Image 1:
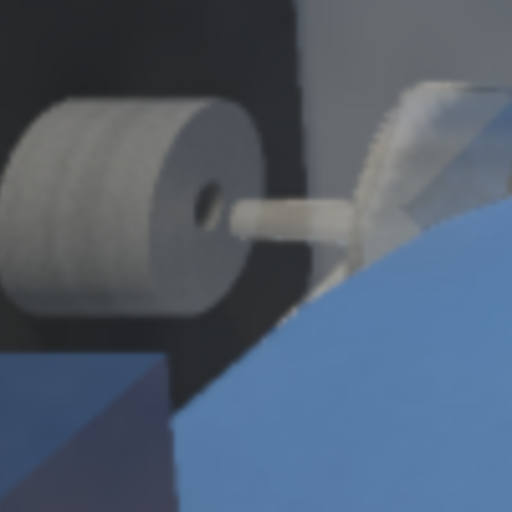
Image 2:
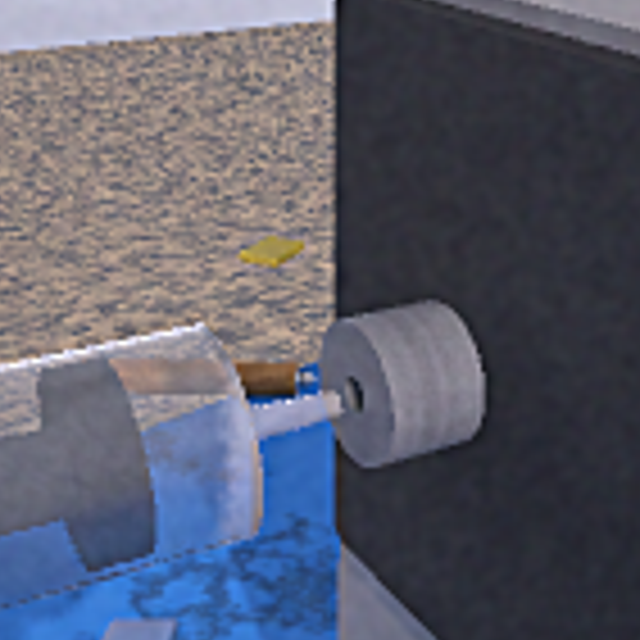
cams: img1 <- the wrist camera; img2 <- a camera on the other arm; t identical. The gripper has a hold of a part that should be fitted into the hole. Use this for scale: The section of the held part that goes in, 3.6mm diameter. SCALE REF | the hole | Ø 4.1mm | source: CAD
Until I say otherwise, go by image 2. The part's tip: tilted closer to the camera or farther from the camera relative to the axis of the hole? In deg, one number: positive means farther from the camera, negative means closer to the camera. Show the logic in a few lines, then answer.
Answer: Tip at (336, 403)
30 mm back along its center line: (67, 470)
If it were straight, that would be at (71, 471)
The difference has a component of 3.9 px farther from the camera
At about 2.19 px/mm, that's 3.9 / 2.19 = 1.8 mm
Its tail end leans asin(1.8 / 30) = 3° that way, so its tip points closer to the camera
So: -3
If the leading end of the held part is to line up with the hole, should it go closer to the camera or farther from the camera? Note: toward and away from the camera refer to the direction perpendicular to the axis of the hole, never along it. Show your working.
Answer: Image 2: tip at (336, 403), hole at (354, 394)
Image 1: tip at (238, 218), hole at (209, 206)
Let g be the gap along the axis, d the offset away from image 2's camera, and s the offset downward in image 2
s ≈ 0.5 mm
In image 2 it looks 2.3 mm out along the axis: 0.9 g + 0.44 d = 2.3
In image 1 it looks 0.9 mm across the axis (down is positive): 0.57 d - 0.82 s = 0.9
Solving: g = 1.4 mm, d = 2.3 mm
So: Closer
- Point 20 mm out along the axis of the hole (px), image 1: (458, 207)
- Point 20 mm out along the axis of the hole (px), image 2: (184, 437)
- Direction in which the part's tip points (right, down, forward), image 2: [0.88, -0.21, 0.42]
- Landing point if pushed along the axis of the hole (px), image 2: (346, 400)
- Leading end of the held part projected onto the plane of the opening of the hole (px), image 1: (221, 217)
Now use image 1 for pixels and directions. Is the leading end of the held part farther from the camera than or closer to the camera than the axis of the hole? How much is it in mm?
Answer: Farther, 2.2 mm
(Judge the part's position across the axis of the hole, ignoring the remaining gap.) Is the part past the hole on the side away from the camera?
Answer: Yes
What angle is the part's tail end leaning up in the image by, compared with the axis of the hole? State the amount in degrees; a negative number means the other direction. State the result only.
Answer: -2
